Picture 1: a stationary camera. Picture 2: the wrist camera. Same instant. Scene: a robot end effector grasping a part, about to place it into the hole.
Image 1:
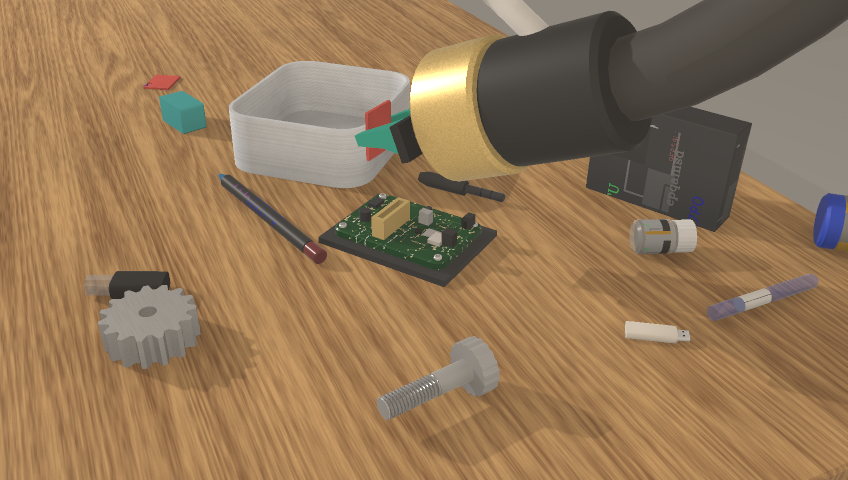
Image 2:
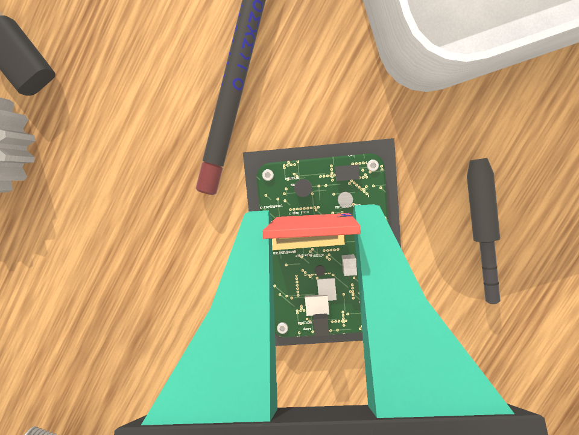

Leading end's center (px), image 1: [379, 153]
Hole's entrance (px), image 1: [391, 208]
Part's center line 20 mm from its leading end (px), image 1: [378, 124]
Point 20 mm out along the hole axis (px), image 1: [390, 181]
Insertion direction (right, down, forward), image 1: [-0.02, 0.85, 0.53]
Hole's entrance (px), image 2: [306, 236]
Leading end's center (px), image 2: [313, 218]
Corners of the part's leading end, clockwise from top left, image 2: [276, 216], [349, 212], [350, 219], [277, 223]
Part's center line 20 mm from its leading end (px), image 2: [312, 226]
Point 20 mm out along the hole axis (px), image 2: [305, 244]
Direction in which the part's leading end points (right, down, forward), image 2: [0.07, -0.11, 0.99]
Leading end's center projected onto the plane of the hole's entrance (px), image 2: [313, 209]
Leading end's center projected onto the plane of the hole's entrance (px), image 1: [379, 202]
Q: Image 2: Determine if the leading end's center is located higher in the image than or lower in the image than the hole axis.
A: Higher
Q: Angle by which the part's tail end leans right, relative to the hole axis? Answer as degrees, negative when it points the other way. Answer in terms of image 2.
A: -1
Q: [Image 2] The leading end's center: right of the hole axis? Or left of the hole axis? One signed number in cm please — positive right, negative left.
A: 0.26
